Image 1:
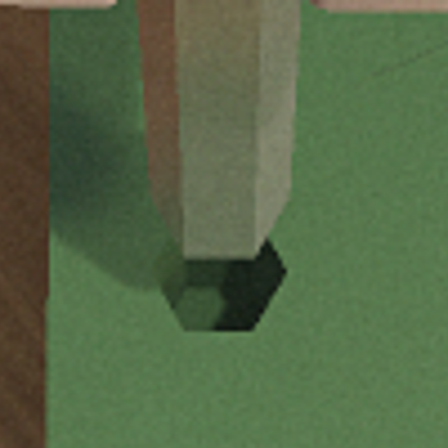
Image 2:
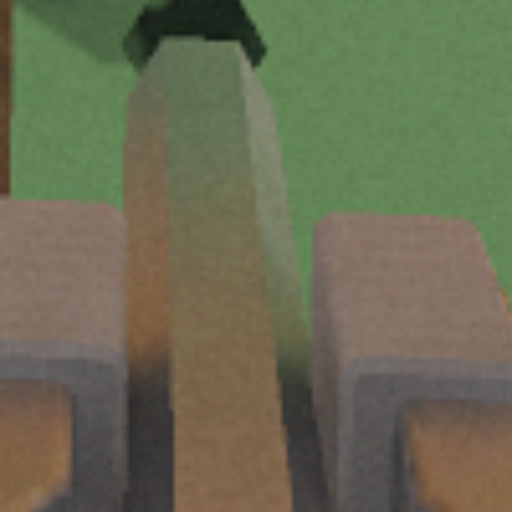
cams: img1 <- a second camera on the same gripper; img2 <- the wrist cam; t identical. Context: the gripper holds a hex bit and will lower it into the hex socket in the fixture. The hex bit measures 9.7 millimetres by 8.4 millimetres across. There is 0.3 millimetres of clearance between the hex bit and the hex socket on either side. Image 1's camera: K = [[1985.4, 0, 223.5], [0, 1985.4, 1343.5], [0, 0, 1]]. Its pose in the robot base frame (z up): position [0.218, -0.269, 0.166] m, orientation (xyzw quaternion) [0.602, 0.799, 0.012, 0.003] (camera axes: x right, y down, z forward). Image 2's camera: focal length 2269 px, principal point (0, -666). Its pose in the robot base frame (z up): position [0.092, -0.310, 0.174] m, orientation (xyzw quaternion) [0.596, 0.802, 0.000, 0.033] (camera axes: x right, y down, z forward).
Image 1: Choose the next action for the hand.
It's lined up and straight, so slide it straight in.
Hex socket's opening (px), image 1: (218, 271)
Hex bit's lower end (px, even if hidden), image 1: (219, 201)
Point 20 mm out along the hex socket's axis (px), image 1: (221, 111)
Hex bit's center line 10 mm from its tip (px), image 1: (219, 116)
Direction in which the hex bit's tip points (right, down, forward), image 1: [0.00, -0.03, 1.00]
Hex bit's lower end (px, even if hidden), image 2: (198, 99)
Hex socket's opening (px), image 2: (194, 47)
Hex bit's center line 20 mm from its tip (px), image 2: (207, 231)
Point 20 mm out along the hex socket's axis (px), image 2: (204, 162)
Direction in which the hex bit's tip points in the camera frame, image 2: [0.06, -0.04, 1.00]
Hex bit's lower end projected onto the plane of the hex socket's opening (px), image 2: (194, 48)
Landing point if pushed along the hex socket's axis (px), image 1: (218, 271)
